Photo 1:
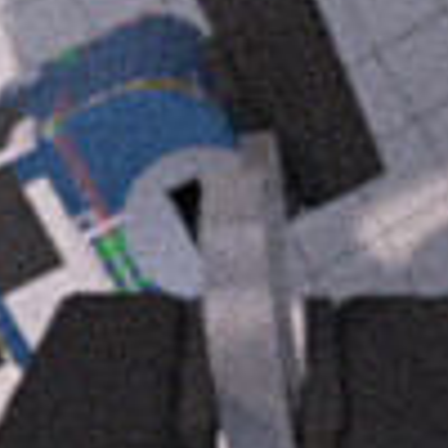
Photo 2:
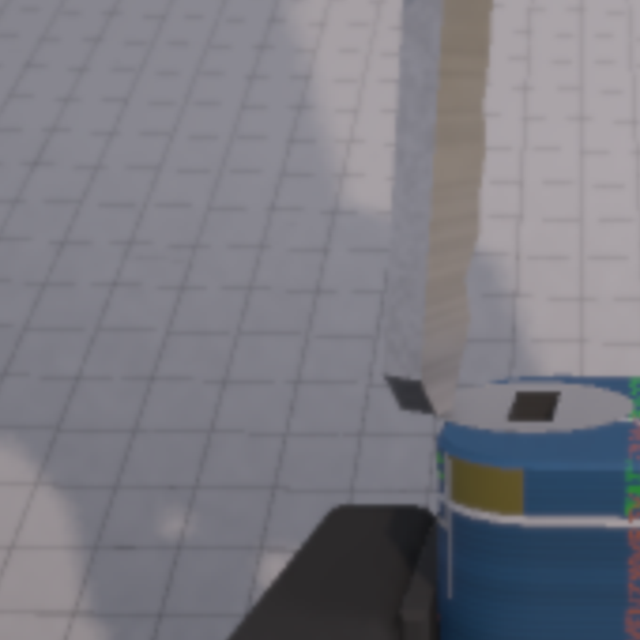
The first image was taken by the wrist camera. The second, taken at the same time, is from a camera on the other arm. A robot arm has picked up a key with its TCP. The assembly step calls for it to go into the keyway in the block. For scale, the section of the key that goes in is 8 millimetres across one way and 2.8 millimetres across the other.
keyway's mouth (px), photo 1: (202, 223)
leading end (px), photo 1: (263, 166)
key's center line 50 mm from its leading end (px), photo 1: (259, 426)
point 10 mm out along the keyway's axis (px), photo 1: (204, 260)
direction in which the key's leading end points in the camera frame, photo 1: [-0.02, -0.24, 0.97]
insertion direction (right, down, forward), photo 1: [-0.08, -0.21, 0.97]
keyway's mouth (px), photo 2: (534, 406)
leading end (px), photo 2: (426, 408)
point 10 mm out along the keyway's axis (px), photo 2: (534, 265)
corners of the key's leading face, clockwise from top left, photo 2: (400, 409), (416, 401), (452, 408), (437, 415)
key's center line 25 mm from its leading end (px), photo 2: (448, 38)
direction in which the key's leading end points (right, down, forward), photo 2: [-0.09, 0.98, 0.18]
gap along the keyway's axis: 0 mm
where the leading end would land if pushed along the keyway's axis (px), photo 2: (426, 412)
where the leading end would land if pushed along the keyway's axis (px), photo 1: (263, 165)
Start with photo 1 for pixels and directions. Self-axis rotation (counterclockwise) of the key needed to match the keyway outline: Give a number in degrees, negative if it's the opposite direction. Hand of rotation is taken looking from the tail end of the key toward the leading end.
18
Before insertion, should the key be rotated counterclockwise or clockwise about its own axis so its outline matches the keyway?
counterclockwise
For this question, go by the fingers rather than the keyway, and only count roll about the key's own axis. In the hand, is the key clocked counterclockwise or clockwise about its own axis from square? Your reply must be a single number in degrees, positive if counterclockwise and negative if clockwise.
10
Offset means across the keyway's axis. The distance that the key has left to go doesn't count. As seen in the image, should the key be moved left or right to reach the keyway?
Left
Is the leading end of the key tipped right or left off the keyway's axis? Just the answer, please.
right
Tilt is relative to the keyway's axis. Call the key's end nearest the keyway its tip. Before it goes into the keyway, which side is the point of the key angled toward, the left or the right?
It's angled toward the right.
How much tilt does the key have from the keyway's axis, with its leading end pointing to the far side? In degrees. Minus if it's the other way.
-1
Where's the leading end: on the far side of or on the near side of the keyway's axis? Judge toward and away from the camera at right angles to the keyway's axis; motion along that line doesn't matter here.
near side
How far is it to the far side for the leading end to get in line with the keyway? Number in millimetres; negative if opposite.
4
